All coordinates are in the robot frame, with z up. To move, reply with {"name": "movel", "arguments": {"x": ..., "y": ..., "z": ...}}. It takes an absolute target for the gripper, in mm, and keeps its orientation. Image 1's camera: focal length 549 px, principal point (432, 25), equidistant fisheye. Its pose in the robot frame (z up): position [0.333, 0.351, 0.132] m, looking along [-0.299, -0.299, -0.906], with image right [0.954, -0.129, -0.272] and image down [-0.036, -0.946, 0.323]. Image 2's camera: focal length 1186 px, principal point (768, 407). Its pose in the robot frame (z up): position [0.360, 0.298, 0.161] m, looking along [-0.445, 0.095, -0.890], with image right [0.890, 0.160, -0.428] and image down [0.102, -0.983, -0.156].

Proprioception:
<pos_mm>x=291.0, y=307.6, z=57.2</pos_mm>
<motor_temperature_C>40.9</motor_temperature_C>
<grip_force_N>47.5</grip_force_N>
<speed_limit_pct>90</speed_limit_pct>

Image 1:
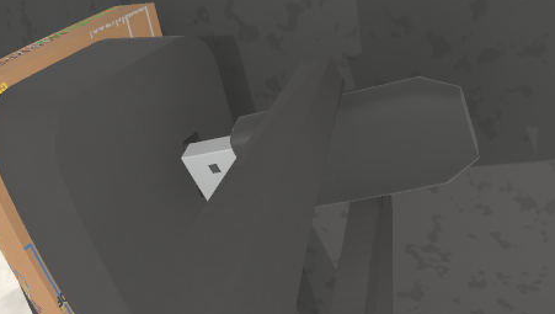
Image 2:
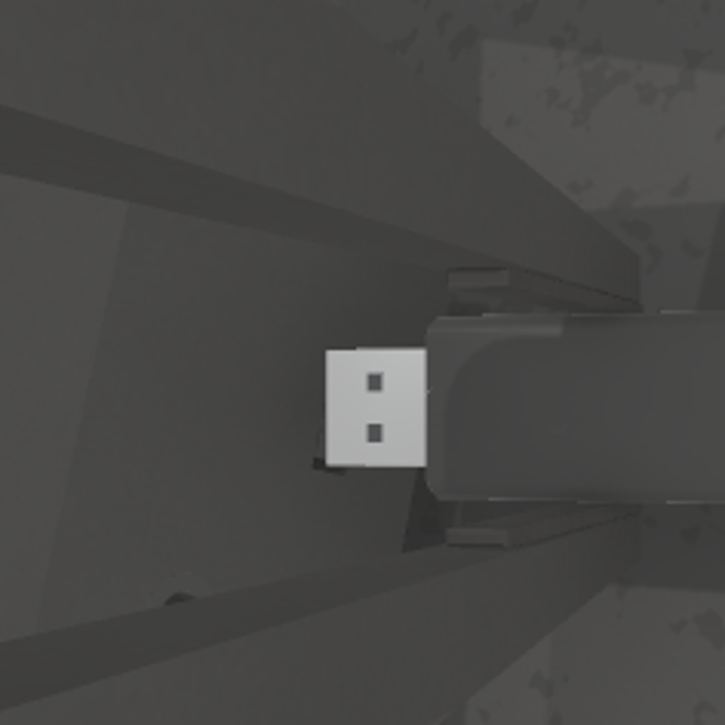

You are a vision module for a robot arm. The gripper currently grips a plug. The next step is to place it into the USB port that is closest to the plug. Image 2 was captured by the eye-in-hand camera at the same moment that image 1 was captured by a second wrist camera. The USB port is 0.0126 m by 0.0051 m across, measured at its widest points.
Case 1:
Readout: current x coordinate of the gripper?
291.0
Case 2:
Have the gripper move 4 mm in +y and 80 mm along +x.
{"name": "movel", "arguments": {"x": 371.0, "y": 311.6, "z": 57.2}}
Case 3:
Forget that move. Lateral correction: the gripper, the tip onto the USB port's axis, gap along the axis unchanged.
{"name": "movel", "arguments": {"x": 291.0, "y": 306.9, "z": 52.7}}
